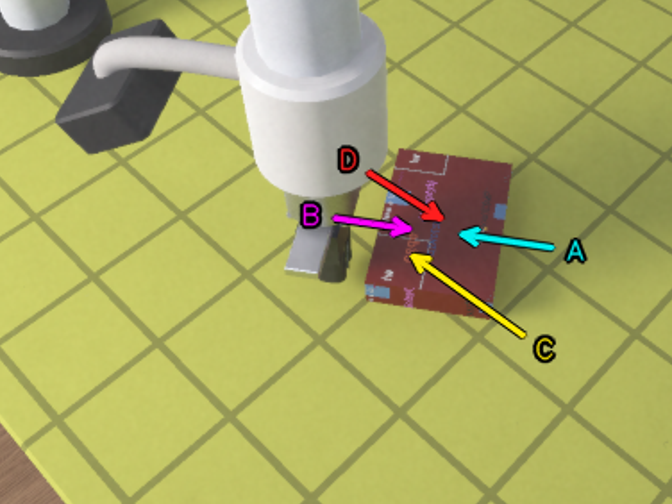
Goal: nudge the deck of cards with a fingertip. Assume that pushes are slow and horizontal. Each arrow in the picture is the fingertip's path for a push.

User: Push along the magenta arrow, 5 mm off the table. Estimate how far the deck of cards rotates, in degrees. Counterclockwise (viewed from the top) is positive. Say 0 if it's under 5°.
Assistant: 0
